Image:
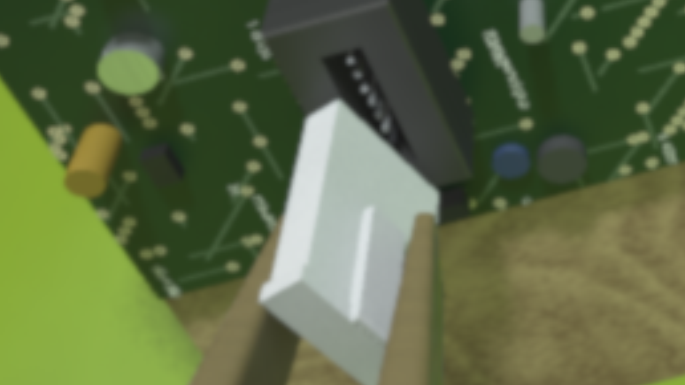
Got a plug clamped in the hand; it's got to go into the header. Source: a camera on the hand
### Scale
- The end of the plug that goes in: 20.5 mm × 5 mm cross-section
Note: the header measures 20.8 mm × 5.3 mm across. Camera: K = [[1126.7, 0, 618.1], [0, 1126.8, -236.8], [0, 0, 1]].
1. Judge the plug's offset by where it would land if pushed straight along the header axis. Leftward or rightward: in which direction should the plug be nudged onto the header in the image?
Leftward

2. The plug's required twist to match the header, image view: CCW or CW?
CW

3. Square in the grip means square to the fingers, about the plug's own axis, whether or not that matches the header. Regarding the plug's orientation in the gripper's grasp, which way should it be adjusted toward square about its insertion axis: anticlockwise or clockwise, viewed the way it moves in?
Clockwise

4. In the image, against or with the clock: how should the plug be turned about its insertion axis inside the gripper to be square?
with the clock

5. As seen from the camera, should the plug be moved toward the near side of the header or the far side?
near

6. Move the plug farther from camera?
No
